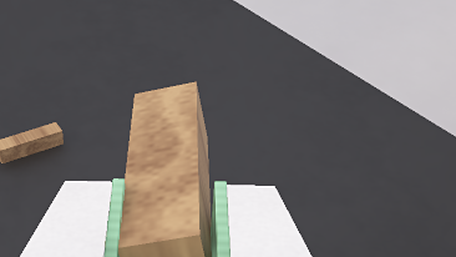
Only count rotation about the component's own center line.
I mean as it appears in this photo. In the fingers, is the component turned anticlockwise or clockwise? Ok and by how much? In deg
anticlockwise, 13.4°

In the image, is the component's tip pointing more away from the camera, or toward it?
away

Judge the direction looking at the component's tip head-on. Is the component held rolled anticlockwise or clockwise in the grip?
clockwise

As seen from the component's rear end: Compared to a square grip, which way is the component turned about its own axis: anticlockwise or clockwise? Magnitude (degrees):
anticlockwise, 13.4°

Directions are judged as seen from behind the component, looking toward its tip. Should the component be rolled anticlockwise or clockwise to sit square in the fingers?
clockwise
